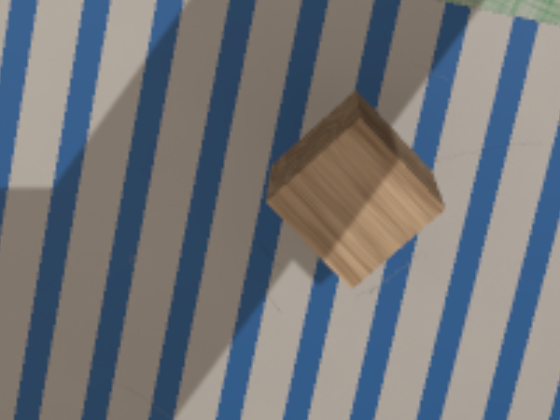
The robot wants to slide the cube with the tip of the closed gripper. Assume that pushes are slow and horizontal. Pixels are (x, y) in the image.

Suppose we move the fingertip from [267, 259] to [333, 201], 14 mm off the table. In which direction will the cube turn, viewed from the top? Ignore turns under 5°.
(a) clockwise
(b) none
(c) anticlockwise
b
